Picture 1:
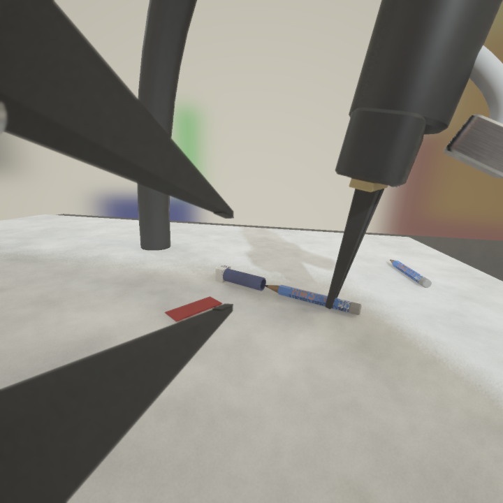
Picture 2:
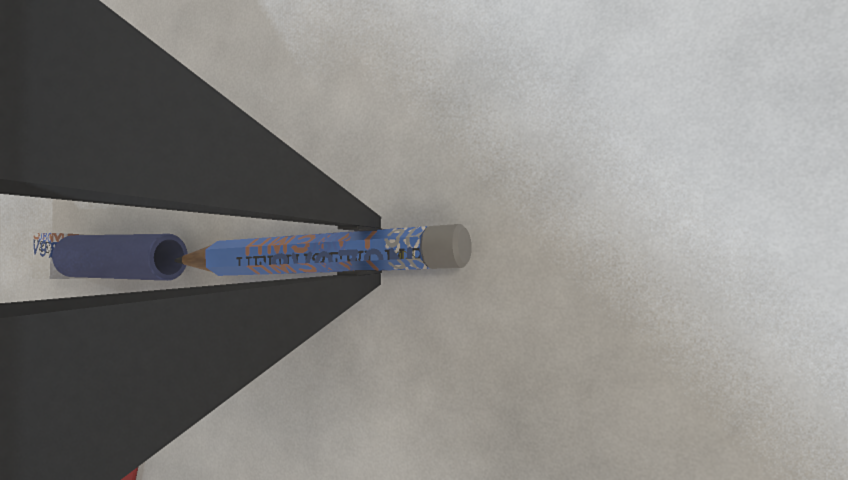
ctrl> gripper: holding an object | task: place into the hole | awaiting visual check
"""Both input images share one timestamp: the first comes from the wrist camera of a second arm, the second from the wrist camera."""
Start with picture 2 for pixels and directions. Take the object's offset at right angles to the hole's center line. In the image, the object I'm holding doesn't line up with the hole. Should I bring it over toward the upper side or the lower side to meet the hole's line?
upper
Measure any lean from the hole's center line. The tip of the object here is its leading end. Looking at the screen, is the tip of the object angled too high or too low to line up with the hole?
Too low
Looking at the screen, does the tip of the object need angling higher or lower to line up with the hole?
Higher
